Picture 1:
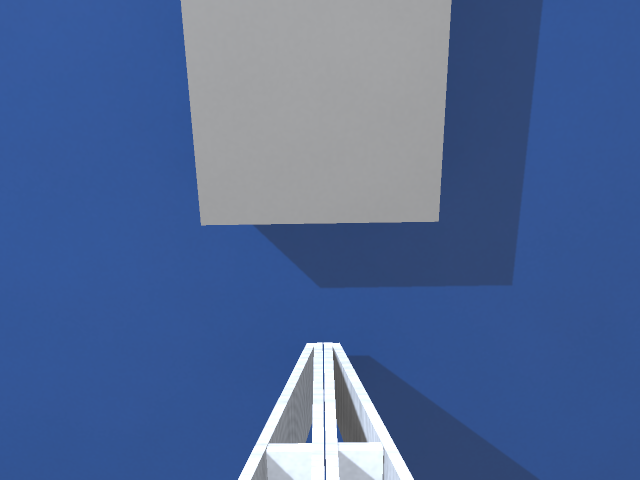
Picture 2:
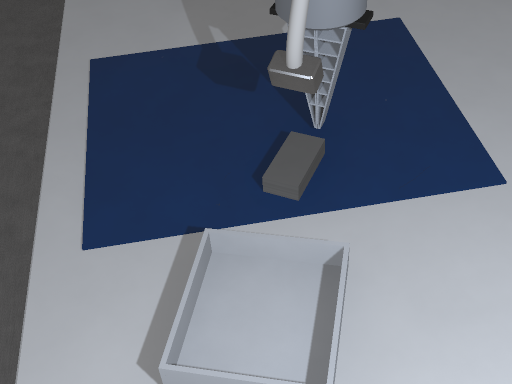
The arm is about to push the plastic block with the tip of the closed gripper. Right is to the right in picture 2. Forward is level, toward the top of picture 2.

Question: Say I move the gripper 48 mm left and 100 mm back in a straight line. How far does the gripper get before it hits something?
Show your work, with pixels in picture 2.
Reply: Path of the gripper's tip: [319, 124] to [274, 195]
Height above the table: 6 mm to 6 mm
After 27 mm, a finger hits the plastic block at [305, 134].
Answer: About 27 mm
